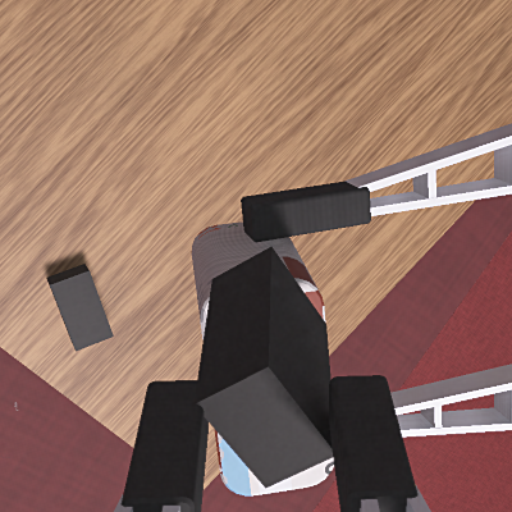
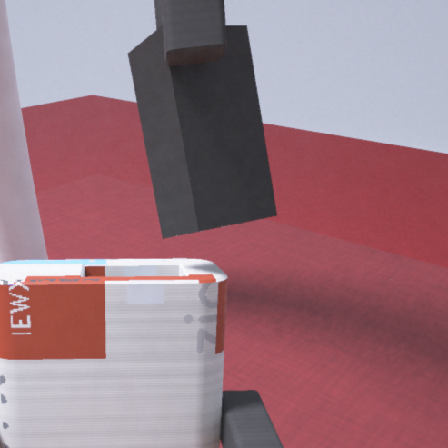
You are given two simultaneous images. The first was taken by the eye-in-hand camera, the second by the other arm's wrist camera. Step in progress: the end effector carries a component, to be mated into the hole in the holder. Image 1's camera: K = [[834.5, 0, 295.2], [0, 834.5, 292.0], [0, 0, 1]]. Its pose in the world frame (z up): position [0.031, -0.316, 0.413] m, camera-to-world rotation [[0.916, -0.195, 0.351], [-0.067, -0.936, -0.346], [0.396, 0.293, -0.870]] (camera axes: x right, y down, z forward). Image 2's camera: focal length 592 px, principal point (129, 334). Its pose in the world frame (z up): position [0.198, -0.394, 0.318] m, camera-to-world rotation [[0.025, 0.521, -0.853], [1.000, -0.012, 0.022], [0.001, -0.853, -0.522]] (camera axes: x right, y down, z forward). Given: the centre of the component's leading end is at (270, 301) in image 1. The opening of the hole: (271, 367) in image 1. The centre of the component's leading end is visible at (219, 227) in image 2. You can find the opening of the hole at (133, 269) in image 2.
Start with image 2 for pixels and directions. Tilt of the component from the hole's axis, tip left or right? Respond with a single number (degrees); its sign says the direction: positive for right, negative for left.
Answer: 12
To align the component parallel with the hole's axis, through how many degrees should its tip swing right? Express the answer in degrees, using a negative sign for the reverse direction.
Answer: -12
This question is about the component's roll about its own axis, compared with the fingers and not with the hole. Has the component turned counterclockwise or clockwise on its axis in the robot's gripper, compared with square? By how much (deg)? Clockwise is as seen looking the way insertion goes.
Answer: 31 degrees counterclockwise
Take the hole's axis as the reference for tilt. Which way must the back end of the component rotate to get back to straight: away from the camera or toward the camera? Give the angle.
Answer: Toward the camera, 8°
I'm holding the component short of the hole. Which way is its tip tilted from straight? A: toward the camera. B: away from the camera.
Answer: A
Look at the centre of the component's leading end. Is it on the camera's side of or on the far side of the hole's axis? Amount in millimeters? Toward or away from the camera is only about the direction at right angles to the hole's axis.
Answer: 1.9 mm to the far side
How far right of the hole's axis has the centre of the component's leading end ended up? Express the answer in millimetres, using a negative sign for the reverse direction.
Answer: 17.7
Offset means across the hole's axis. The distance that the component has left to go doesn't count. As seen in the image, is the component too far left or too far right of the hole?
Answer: Too far right
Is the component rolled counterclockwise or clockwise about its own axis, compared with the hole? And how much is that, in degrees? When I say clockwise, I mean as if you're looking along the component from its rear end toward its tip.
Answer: 28 degrees counterclockwise
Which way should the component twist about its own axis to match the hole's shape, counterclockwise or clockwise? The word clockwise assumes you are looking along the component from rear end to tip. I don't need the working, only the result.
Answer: Clockwise
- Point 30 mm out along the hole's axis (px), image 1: (293, 438)
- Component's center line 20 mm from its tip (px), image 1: (268, 363)
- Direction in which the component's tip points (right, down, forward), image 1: [-0.01, -0.51, 0.86]
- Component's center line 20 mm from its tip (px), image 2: (202, 129)
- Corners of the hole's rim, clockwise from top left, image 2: (84, 263), (179, 263), (187, 275), (82, 276)
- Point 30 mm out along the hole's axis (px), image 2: (133, 118)
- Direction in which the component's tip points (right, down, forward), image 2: [0.19, 0.97, 0.14]
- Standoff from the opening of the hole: 8.7 mm
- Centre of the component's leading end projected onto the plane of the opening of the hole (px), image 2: (217, 268)
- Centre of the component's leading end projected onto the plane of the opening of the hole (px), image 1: (264, 287)
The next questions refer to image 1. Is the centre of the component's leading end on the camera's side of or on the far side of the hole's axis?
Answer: Camera's side
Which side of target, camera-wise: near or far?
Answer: Near.
